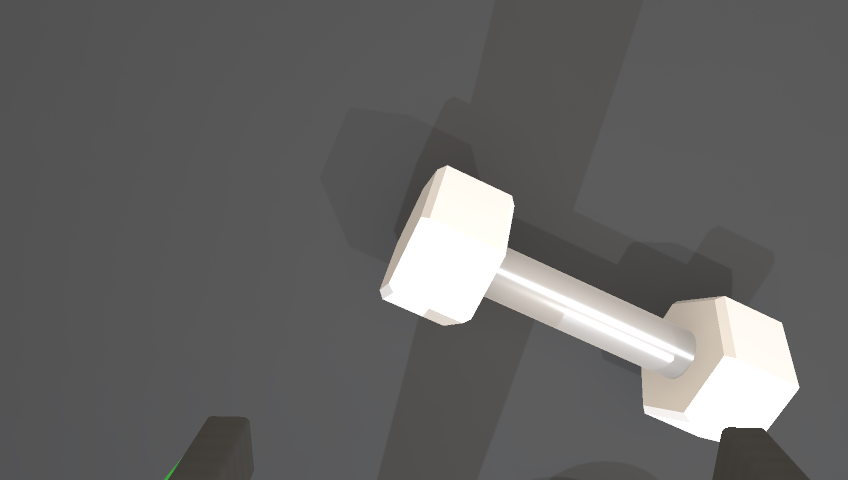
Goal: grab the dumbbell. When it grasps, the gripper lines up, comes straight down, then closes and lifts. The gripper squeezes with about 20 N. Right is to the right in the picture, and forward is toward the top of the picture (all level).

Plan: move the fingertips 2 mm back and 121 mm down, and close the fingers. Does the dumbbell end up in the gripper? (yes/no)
no

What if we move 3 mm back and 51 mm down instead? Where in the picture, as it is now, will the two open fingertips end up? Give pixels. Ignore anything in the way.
(312, 331) and (621, 337)
